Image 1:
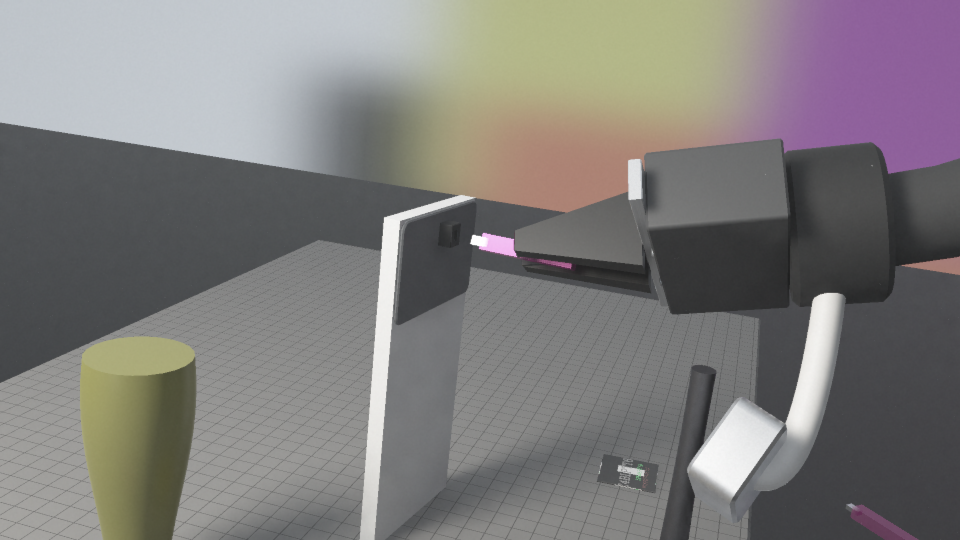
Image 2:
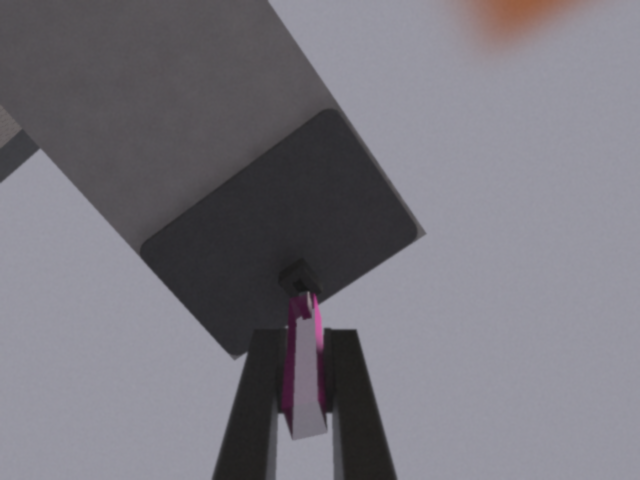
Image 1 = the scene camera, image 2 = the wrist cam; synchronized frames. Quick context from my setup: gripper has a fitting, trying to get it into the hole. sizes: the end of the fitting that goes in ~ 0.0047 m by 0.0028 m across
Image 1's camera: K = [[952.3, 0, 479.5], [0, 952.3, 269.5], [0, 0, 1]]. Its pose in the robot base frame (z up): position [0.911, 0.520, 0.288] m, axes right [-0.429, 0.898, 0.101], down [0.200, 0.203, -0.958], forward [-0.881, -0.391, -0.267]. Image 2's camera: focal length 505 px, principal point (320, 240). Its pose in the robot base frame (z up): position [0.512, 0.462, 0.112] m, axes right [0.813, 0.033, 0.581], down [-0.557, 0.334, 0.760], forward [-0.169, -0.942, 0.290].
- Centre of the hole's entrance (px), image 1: (455, 235)
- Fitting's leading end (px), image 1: (472, 239)
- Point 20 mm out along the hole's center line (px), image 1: (490, 242)
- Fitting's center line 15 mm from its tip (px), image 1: (498, 245)
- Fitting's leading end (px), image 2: (305, 298)
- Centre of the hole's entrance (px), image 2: (300, 287)
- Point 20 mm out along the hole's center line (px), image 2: (300, 315)
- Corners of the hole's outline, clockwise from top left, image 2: (291, 284), (300, 278), (309, 290), (301, 295)
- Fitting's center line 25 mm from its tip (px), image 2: (305, 340)
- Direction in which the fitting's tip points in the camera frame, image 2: [-0.02, -0.34, 0.94]
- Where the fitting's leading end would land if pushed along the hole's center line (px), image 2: (305, 284)
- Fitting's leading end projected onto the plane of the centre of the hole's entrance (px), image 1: (454, 236)
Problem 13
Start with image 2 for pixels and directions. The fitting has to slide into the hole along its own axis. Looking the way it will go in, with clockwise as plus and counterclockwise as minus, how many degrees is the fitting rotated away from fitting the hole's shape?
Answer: +21°
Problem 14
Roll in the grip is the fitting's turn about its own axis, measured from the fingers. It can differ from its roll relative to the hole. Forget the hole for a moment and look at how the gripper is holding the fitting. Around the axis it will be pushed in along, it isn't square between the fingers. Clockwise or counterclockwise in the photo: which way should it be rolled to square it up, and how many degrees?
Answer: clockwise, 15 degrees
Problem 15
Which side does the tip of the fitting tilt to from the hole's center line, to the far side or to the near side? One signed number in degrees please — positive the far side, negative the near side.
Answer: 0
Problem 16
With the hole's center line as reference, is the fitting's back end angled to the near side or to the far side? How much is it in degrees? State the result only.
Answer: 0 degrees
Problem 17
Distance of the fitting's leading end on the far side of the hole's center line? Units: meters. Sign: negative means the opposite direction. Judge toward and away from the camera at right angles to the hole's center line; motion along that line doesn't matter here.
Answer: -0.0012
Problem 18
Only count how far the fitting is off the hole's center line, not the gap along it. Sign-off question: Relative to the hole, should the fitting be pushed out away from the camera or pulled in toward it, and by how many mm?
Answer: Out away from the camera, 1.2 mm
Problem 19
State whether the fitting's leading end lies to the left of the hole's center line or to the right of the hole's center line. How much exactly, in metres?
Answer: 0.0016 m right
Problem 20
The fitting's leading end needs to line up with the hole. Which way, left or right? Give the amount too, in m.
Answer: 0.0016 m left
